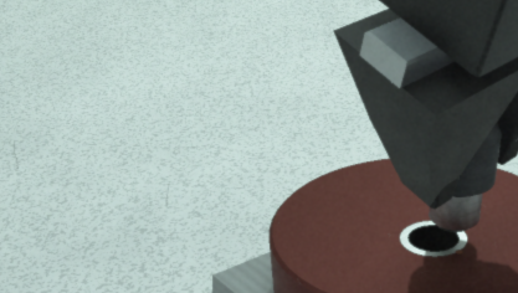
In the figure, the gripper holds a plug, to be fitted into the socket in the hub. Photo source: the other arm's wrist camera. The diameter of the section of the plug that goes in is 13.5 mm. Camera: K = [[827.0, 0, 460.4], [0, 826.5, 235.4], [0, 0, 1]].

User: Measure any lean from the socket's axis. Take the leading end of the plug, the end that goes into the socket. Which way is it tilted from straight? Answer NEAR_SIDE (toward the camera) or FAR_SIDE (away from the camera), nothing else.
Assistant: FAR_SIDE
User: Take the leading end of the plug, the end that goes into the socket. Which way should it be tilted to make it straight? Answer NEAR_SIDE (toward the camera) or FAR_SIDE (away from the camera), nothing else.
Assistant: NEAR_SIDE
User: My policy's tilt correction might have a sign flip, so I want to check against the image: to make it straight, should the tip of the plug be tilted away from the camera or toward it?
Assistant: The tip should be tilted toward the camera.
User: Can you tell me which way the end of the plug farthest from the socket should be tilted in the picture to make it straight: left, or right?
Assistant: Left
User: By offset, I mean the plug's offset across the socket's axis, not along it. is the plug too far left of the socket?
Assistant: no
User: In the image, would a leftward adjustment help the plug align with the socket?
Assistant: Yes
